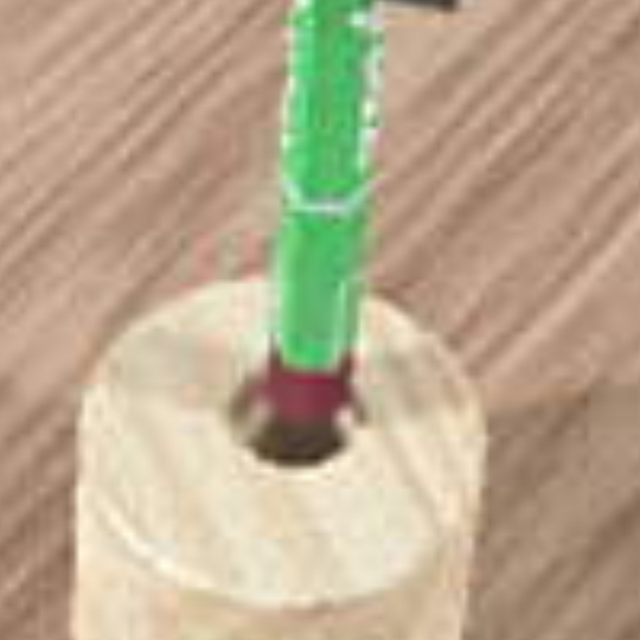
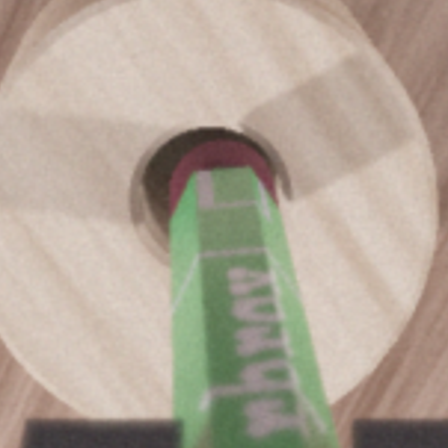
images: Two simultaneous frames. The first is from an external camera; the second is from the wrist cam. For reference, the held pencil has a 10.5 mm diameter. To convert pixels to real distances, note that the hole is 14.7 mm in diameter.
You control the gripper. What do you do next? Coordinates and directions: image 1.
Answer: It's lined up and straight, so push it straight in.

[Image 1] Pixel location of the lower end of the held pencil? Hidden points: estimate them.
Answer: (307, 394)

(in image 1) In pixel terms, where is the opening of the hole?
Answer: (295, 414)

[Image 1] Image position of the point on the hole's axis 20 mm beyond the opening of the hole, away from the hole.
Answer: (304, 312)

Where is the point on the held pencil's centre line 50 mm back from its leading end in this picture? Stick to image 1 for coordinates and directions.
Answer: (330, 127)

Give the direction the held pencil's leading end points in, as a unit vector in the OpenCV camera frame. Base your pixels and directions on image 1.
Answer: [-0.06, 0.68, 0.73]

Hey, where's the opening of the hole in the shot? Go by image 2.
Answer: (210, 200)

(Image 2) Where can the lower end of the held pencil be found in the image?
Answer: (221, 190)

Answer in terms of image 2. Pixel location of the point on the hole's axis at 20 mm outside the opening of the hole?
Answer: (215, 251)

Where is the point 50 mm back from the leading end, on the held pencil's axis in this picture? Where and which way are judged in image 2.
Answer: (241, 342)

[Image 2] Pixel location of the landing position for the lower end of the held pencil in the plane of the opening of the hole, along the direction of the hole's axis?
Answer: (221, 184)

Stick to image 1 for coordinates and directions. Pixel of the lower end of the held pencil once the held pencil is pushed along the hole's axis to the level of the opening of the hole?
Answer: (306, 406)

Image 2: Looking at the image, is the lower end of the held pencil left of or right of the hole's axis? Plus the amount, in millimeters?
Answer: right, 1 mm

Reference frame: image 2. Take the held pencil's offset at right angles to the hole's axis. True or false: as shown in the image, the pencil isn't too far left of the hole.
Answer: True
